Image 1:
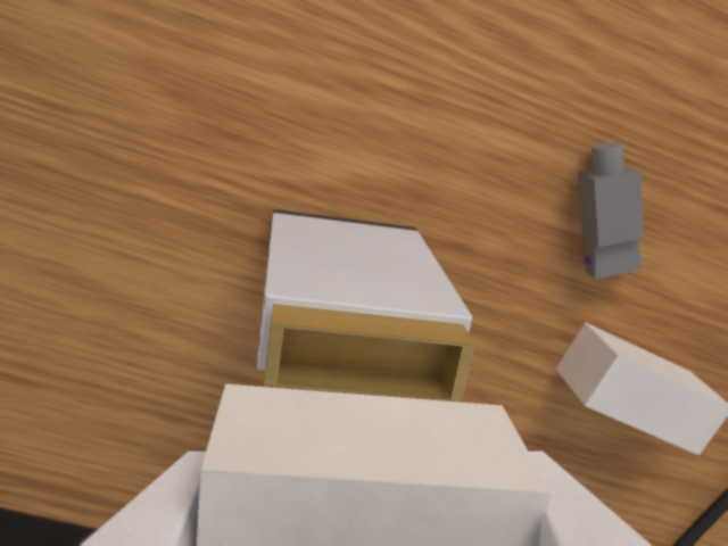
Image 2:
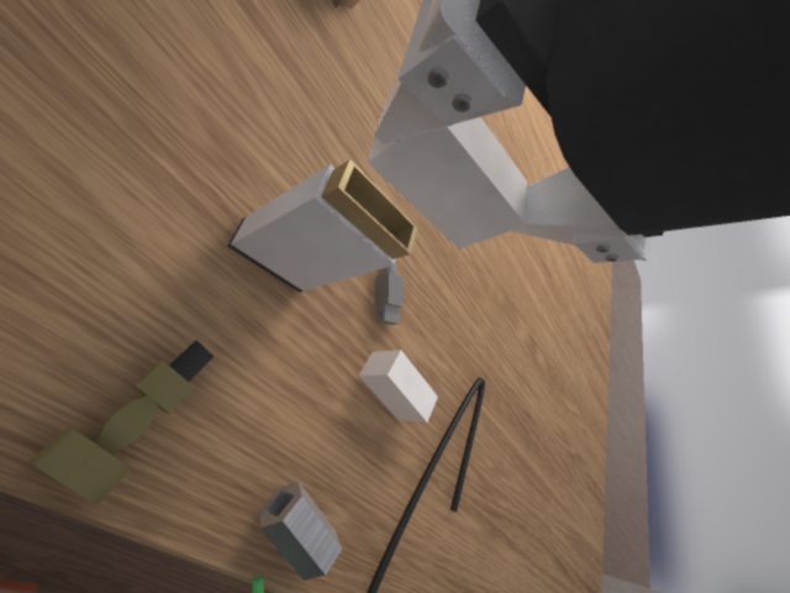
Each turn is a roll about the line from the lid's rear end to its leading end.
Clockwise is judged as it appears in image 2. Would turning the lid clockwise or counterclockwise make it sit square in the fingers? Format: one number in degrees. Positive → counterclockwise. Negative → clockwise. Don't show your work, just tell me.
+7
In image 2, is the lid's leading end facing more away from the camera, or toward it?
away
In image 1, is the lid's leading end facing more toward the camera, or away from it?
away
